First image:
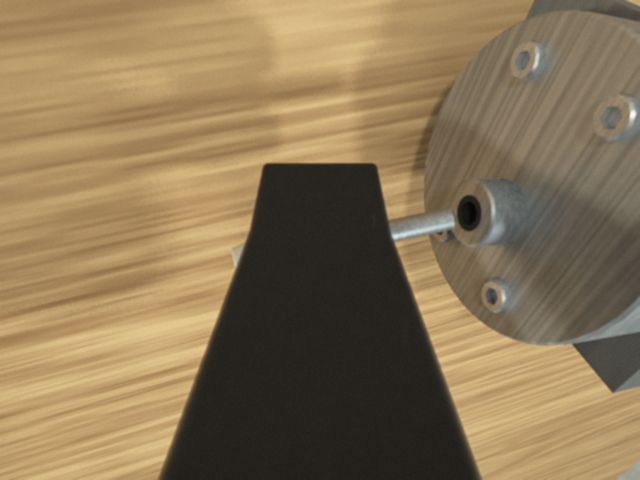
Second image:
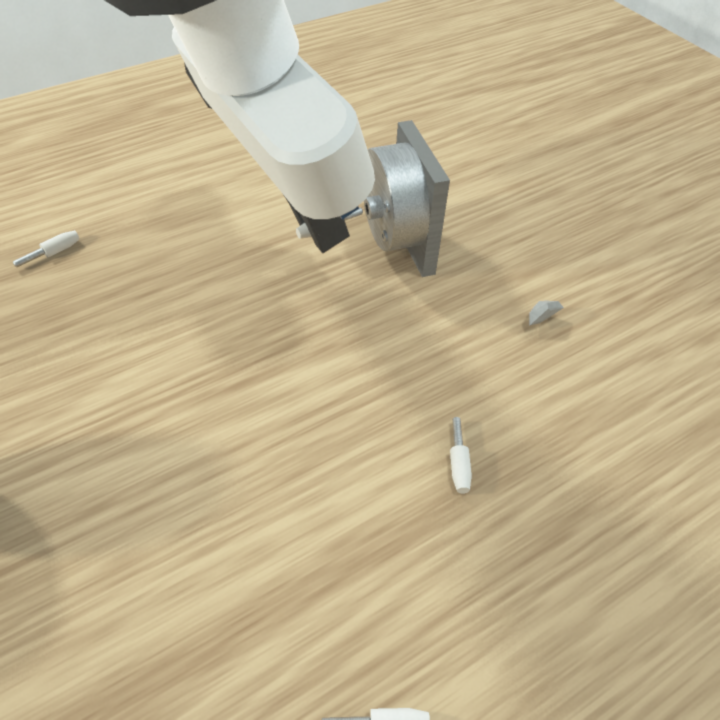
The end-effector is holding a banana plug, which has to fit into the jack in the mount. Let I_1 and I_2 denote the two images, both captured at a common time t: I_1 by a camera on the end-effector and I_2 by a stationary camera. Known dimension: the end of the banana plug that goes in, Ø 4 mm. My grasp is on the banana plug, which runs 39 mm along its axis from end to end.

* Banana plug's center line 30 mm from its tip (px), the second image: [313, 228]
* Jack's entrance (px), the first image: [468, 213]
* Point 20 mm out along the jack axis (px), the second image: [332, 214]
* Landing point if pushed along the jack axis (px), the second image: [367, 209]
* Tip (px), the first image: [451, 218]
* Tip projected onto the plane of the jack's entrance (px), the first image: [467, 217]
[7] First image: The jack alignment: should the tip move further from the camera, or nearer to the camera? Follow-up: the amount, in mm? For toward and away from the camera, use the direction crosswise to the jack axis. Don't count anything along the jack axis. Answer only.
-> Nearer, 1 mm
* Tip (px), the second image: [361, 210]
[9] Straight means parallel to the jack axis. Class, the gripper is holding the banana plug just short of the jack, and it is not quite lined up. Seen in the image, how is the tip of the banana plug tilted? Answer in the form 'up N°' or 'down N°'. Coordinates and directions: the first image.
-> up 10°
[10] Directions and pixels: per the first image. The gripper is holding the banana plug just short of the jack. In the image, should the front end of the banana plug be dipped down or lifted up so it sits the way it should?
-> down
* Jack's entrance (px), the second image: [367, 208]
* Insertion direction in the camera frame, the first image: [0.93, -0.04, 0.37]
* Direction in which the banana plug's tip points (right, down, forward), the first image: [0.95, -0.20, 0.22]
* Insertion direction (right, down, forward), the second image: [0.95, -0.21, 0.21]
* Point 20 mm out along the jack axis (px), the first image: [370, 215]
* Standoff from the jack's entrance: 3 mm
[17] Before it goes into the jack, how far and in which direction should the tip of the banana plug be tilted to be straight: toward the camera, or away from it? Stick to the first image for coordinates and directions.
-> 9° away from the camera
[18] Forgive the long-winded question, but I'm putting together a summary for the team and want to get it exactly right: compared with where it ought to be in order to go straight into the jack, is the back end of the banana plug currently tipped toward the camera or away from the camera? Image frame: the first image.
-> Away
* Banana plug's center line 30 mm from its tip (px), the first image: [289, 253]
